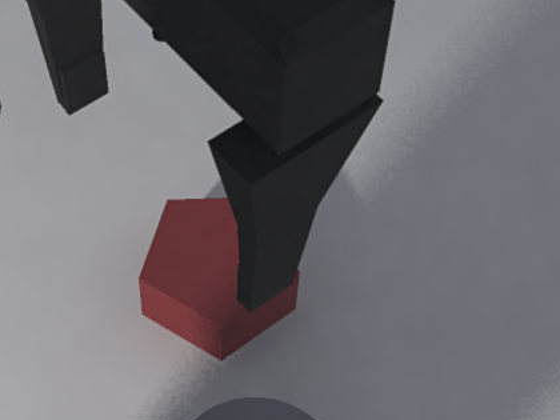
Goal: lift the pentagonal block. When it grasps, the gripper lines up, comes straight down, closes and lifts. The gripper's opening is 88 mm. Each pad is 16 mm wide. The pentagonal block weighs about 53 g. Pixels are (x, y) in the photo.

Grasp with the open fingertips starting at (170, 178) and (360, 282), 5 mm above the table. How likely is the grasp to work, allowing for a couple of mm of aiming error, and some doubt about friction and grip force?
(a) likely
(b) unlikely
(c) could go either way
b
